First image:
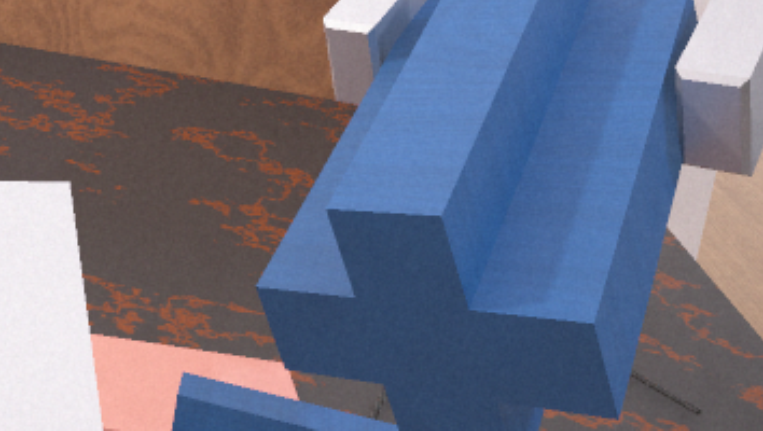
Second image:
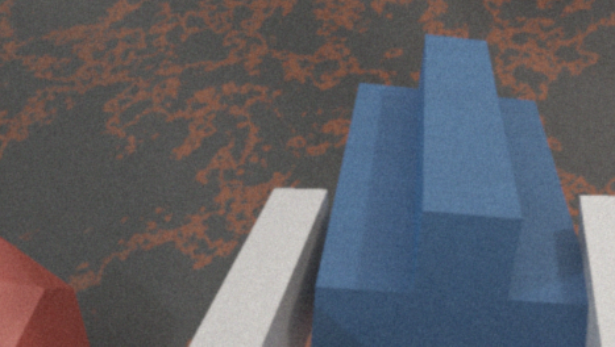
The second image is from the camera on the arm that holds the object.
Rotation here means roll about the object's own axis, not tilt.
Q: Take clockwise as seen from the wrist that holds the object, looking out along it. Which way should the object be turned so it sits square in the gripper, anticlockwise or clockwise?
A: Anticlockwise
